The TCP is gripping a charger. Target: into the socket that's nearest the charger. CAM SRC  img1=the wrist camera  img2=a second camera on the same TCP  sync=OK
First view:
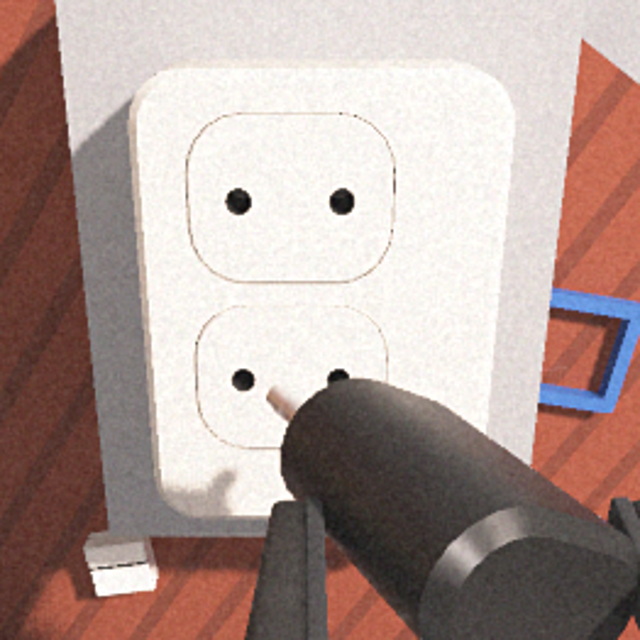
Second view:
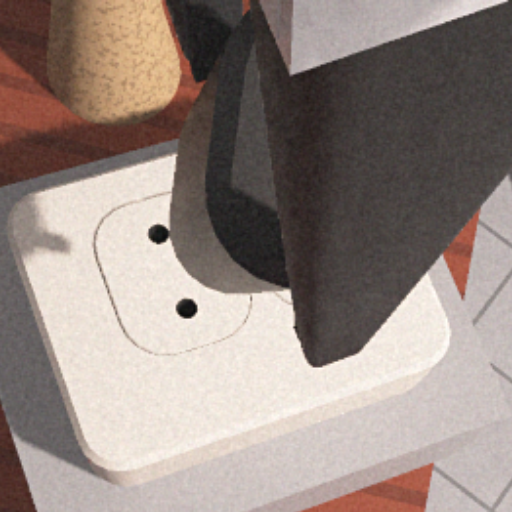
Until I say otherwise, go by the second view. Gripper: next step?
Tilt the charger's back end 7 degrees left and 22 degrees away from the camera, pivoting on its tip. Roll it 26 degrees counterclockwise, as seen from its back end. Shift the charger 9 mm left and 3 mm away from the camera. Then push it straight in.

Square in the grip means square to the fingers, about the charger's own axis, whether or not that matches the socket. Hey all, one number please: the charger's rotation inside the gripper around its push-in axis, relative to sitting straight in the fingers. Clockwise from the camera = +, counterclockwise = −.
26°

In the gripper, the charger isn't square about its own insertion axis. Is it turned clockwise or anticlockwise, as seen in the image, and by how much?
clockwise, 26°

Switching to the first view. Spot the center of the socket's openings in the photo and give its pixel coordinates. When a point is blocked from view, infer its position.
(291, 380)

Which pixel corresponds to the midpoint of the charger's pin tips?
(325, 410)

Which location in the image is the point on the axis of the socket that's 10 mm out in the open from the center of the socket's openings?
(290, 399)

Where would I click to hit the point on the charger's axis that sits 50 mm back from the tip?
(490, 558)

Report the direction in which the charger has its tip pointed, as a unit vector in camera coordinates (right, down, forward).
[-0.39, -0.45, 0.80]

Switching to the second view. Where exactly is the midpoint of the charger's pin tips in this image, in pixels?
(221, 205)

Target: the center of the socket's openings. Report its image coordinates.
(172, 270)

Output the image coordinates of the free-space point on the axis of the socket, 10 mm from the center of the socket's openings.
(172, 250)

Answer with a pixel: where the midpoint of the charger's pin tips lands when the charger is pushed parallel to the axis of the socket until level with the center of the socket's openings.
(214, 284)

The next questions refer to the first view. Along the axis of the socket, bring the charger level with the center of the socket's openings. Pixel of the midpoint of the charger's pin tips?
(321, 342)
